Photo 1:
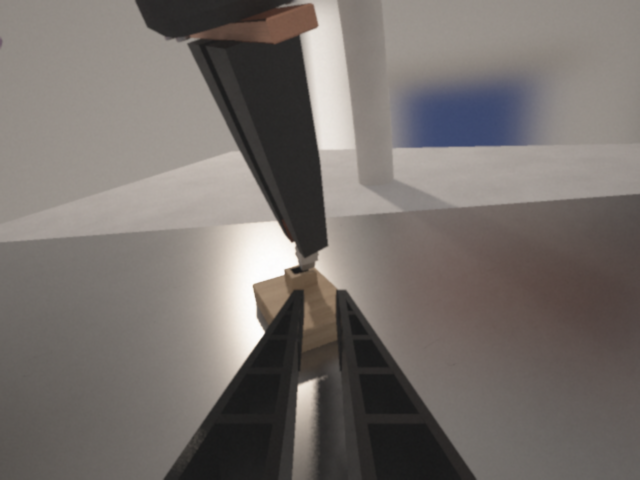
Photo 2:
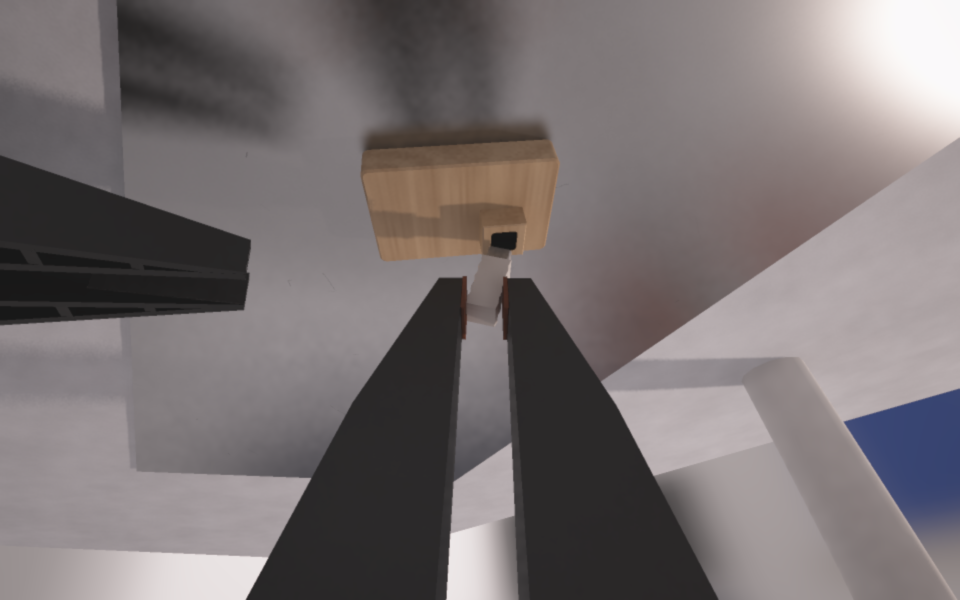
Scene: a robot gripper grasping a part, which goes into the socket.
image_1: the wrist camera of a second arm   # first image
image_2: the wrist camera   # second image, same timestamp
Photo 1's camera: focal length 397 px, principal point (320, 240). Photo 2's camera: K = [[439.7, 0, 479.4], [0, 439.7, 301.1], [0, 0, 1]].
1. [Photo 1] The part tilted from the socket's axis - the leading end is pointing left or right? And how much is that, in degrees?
left, 6.2°
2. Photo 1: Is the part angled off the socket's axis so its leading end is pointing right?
no
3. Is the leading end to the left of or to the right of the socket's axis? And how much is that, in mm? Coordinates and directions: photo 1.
right, 4 mm
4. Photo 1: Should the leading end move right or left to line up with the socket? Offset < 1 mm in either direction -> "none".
left
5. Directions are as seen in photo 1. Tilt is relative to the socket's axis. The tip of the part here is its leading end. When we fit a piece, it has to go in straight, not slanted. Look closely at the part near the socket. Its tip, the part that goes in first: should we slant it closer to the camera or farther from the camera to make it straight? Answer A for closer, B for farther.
A
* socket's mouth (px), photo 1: (299, 269)
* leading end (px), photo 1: (306, 264)
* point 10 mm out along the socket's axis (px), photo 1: (297, 253)
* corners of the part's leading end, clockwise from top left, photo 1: (297, 262), (309, 258), (315, 267), (302, 271)
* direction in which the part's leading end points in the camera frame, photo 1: [-0.04, 0.74, 0.67]
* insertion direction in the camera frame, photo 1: [0.11, 0.92, 0.38]
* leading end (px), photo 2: (499, 255)
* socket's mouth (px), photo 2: (503, 241)
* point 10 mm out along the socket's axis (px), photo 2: (508, 262)
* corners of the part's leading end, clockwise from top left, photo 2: (489, 245), (511, 250), (509, 265), (488, 261)
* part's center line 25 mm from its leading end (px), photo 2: (482, 310)
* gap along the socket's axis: 3 mm
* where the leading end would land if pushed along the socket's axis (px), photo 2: (498, 250)
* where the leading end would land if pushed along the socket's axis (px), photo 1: (306, 268)
